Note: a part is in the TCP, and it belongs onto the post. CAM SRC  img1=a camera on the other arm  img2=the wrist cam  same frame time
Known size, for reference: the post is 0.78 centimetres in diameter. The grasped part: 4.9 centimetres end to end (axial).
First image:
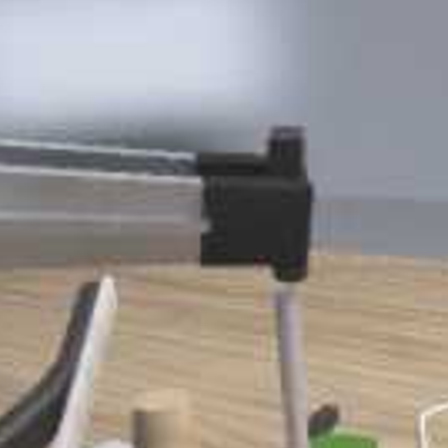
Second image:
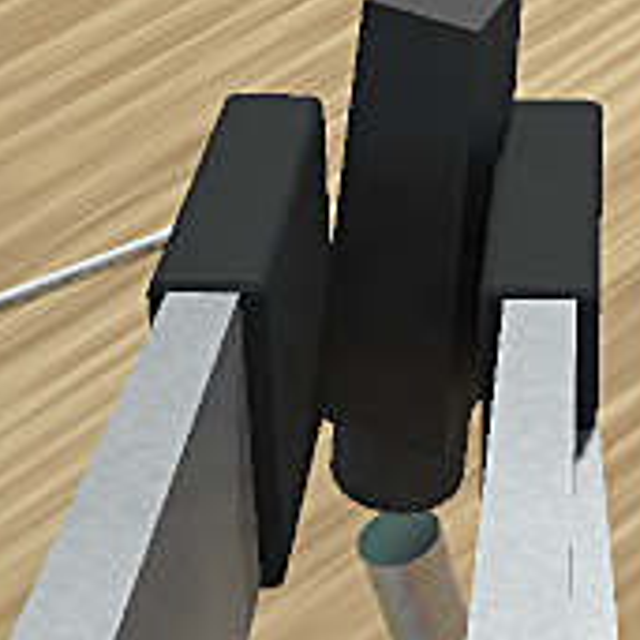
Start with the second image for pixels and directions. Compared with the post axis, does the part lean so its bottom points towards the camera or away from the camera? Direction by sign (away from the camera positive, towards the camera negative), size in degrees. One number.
7
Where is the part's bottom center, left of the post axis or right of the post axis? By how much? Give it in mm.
right, 1.8 mm
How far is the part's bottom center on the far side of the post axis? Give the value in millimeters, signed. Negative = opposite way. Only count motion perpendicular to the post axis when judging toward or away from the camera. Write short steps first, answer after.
The second image: bottom at [397, 469], post at [398, 535]
The first image: bottom at [290, 274], post at [284, 291]
Let g be the gap along the axis, d the offset away from the second image's camera, and s the offset to the right in the second image
s ≈ 1.8 mm
In the second image it looks 5.5 mm out along the axis: 0.76 g + 0.65 d = 5.5
In the first image it looks 2.3 mm across the axis (right is positive): 0.9 d + 0.44 s = 2.3
Solving: g = 5.8 mm, d = 1.7 mm
So: 1.7
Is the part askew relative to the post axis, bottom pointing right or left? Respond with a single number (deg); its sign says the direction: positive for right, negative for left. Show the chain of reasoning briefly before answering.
Bottom at [397, 469]
30 mm back along its center line: [424, 193]
If it were straight, that would be at [300, 196]
The difference has a component of 117.0 px right
At about 12.47 px/mm, that's 117.0 / 12.47 = 9.4 mm
Its upper end leans asin(9.4 / 30) = 18° that way, so its bottom points left
So: -18
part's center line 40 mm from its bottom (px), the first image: [287, 160]
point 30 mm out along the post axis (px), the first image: [276, 199]
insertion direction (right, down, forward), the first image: [0.07, 0.96, 0.27]
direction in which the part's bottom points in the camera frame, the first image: [0.01, 0.82, 0.57]
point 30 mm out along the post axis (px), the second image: [302, 271]
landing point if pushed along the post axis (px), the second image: [413, 516]
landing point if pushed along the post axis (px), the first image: [291, 291]
